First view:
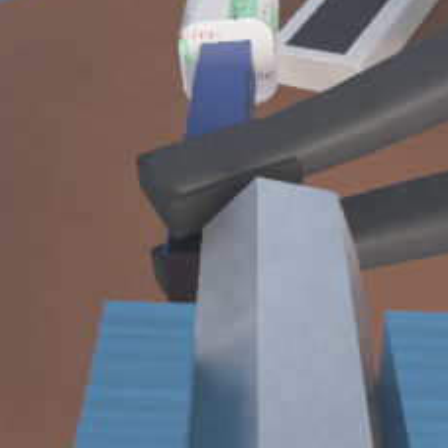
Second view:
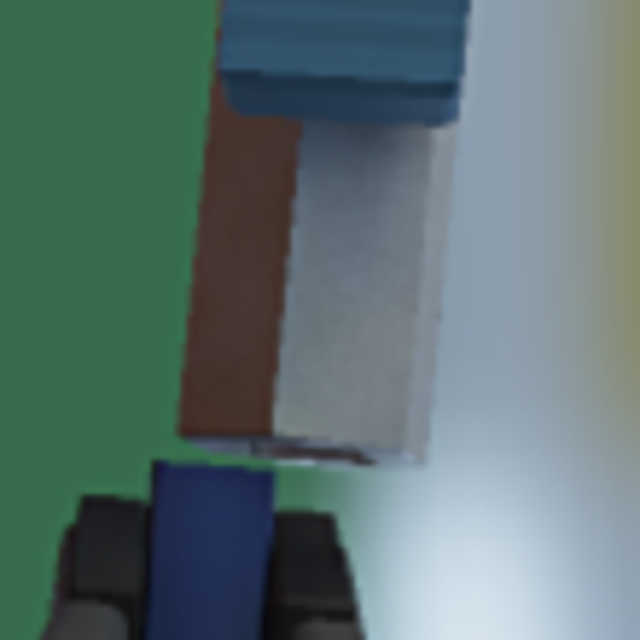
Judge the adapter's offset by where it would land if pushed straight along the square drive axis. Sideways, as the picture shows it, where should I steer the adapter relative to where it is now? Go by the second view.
Further left

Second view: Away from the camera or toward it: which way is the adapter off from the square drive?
toward

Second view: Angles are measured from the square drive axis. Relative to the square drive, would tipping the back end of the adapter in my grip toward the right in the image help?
No
